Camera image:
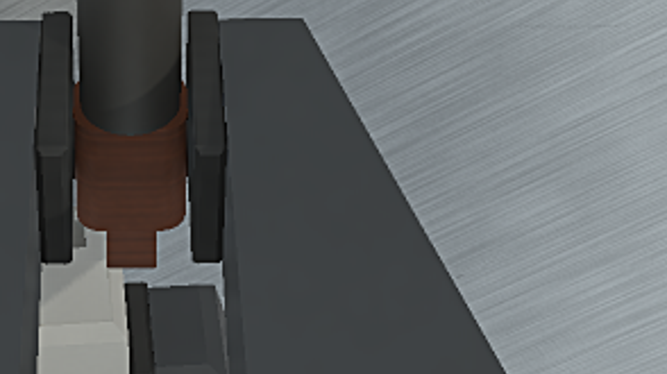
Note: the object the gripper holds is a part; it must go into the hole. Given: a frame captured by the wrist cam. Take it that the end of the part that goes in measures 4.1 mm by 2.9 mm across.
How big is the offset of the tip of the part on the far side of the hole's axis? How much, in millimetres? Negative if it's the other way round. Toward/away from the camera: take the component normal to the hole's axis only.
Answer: -6
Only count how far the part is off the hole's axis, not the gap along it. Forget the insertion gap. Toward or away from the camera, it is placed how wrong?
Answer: Too much toward the camera
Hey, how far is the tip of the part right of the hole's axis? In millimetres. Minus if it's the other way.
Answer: 6
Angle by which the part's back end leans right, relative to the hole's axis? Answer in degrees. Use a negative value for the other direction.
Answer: 1
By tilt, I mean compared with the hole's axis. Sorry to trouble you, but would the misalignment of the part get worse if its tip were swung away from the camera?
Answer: Yes
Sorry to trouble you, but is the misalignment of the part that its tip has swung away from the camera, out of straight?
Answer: Yes
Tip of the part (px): (131, 255)
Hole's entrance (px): (60, 234)
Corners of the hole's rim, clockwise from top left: (34, 223), (84, 219), (86, 246), (35, 249)
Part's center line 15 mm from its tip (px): (130, 124)
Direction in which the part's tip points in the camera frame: [0.01, 0.79, 0.61]
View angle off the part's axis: 43°
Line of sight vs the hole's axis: 45°
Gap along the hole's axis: 3 mm
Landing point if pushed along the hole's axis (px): (132, 279)
